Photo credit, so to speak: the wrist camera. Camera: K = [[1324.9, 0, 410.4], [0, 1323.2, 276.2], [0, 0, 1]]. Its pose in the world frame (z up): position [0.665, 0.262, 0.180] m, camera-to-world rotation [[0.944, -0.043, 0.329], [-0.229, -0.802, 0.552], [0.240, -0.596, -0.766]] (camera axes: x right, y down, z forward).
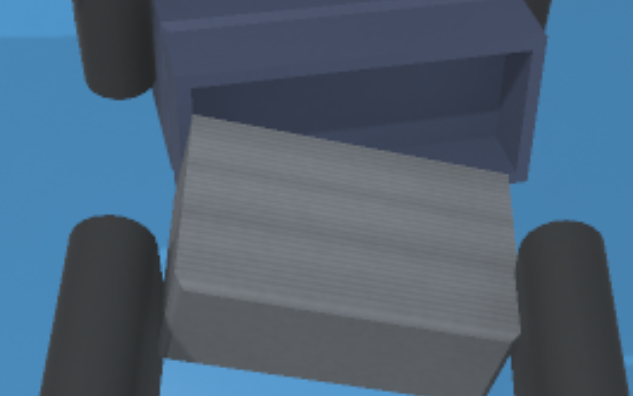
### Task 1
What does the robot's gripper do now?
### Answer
Swing the held workpiece's tail end 16° right and 3° towards the camera, pivoting on its leading end. Roll it 12° counterclockwise, as seen from its tail end. Shift the held workpiece 4 mm right. Then push it straight in.
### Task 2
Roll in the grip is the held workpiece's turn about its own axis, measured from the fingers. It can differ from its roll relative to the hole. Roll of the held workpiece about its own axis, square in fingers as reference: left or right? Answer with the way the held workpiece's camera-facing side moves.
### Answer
Right
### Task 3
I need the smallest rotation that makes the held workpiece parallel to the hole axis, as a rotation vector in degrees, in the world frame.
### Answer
[-9, 3, 12]
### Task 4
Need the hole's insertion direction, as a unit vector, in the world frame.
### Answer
[0.00, 0.98, -0.22]
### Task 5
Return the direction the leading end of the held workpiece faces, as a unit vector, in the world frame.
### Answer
[0.22, 0.97, -0.05]
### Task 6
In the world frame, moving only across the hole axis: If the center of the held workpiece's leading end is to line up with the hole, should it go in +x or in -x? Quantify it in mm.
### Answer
4 mm +x
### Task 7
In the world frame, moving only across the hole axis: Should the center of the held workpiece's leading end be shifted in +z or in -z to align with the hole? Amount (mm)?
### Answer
1 mm +z
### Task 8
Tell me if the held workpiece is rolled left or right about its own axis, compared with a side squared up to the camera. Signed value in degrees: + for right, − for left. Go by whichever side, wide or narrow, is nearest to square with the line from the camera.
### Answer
14
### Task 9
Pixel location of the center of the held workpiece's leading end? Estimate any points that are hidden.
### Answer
(340, 180)
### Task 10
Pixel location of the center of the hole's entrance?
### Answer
(364, 133)
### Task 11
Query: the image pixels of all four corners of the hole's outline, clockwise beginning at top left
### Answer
(191, 88), (532, 50), (516, 172), (199, 215)
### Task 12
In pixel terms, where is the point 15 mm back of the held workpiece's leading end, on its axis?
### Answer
(339, 303)
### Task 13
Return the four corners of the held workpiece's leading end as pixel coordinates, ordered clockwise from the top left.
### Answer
(202, 116), (495, 172), (464, 236), (185, 187)
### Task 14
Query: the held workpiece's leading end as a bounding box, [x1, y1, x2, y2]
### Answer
[185, 116, 495, 236]
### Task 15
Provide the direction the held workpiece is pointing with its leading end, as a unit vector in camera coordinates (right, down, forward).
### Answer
[-0.03, -0.76, 0.65]
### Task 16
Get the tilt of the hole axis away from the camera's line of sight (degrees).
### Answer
39
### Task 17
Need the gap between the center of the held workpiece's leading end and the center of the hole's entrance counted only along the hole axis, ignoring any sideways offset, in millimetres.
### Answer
6
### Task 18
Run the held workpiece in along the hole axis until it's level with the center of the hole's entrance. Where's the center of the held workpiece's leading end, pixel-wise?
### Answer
(324, 140)
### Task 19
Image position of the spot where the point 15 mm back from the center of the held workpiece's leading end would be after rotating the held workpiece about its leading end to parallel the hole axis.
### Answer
(381, 285)
